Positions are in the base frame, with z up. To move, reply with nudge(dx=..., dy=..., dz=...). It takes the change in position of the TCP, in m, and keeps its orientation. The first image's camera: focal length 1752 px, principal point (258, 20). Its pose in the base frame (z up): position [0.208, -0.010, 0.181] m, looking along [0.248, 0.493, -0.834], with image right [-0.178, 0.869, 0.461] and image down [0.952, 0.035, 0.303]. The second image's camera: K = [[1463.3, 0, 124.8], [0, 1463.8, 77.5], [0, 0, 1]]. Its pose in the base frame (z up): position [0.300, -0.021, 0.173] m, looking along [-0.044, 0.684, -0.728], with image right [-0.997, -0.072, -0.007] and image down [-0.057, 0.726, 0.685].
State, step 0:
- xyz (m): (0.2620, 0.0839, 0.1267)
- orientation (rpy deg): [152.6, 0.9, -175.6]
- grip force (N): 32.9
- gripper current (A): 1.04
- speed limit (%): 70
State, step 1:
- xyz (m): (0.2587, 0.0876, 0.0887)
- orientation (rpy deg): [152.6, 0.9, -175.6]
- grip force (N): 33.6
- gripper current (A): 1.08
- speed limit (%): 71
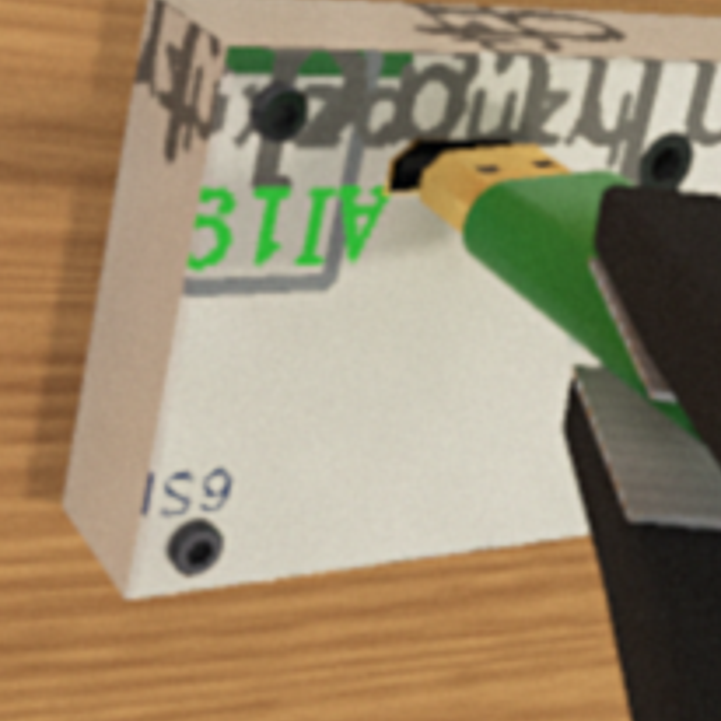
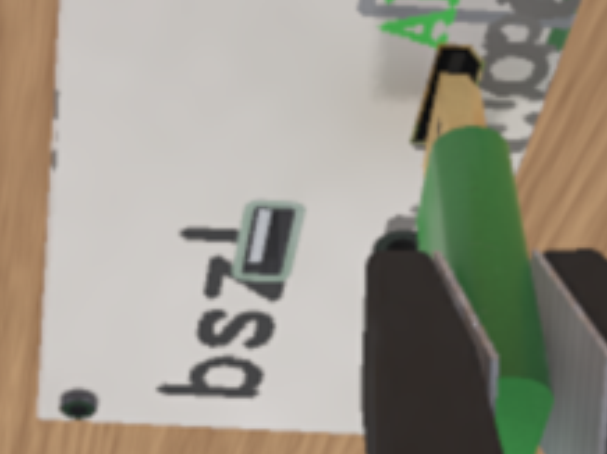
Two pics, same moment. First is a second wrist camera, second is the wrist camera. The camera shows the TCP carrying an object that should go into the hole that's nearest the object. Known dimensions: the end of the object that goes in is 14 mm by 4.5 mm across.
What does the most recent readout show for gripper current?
1.08 A
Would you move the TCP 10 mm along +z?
nudge(dx=0.0000, dy=0.0000, dz=0.0100)
